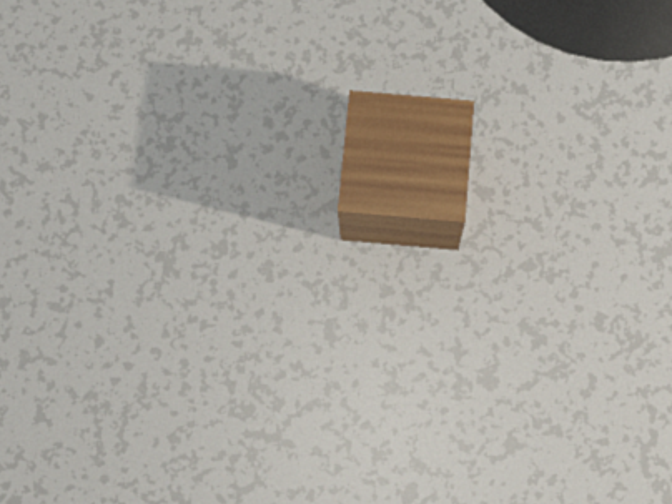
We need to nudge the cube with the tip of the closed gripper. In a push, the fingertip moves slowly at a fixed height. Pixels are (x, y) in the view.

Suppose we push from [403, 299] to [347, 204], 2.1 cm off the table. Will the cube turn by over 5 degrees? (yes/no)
yes
